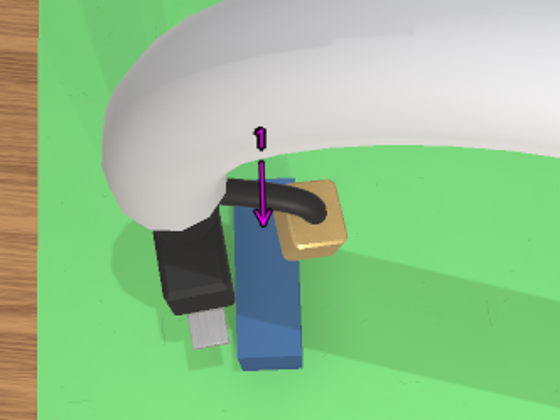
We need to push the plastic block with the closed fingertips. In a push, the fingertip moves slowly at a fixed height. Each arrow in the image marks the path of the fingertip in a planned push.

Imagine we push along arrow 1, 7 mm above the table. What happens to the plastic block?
It slides along with almost no turn.
